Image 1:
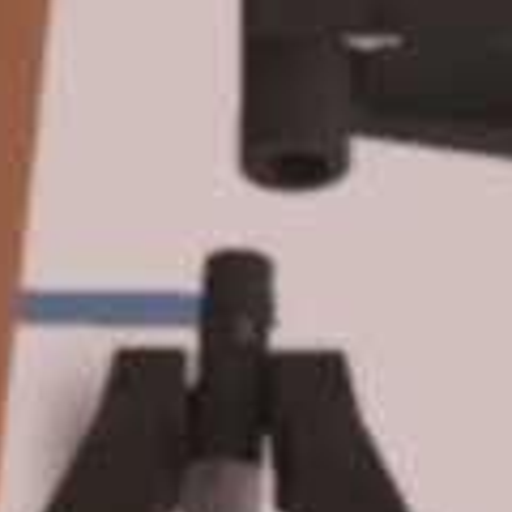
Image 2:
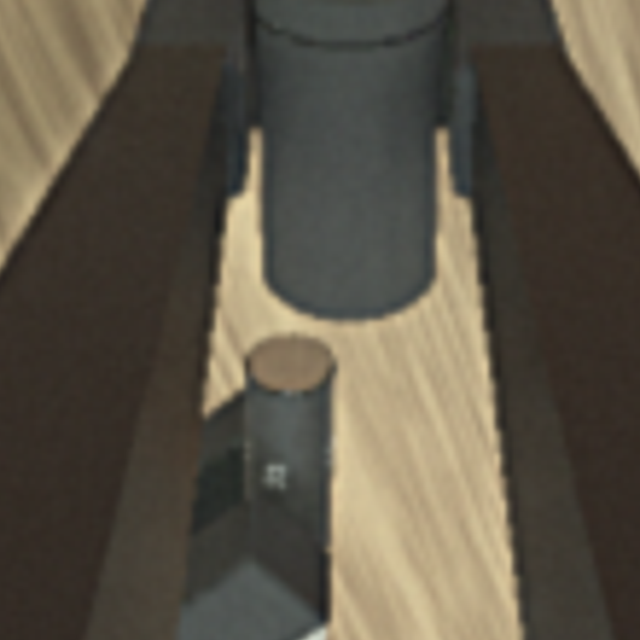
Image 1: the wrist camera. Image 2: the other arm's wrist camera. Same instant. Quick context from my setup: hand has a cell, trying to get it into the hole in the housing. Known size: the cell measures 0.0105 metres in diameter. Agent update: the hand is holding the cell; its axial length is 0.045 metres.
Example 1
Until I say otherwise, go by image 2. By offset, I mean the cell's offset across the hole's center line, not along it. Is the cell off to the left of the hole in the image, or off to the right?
It's off to the left.

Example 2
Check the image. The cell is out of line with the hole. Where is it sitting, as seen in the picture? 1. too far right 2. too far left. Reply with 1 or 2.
2

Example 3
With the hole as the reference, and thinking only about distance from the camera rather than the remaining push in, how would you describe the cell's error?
Further from the camera than the target

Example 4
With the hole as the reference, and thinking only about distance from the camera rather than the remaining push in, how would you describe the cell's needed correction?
Closer to the camera

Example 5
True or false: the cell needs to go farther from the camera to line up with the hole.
False

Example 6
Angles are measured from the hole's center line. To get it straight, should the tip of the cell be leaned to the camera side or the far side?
Lean it 3° to the far side.
